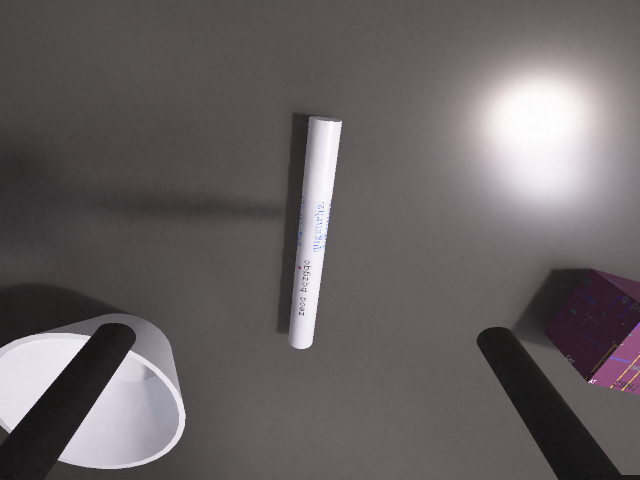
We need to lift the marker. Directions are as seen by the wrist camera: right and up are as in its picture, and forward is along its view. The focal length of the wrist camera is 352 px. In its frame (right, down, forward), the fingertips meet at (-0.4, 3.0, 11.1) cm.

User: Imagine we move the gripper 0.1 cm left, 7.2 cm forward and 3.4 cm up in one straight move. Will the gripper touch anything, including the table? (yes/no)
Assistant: no

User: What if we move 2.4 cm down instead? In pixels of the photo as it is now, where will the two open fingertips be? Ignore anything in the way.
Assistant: (137, 408) and (475, 410)

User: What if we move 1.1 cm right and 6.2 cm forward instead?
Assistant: (225, 299) and (442, 302)
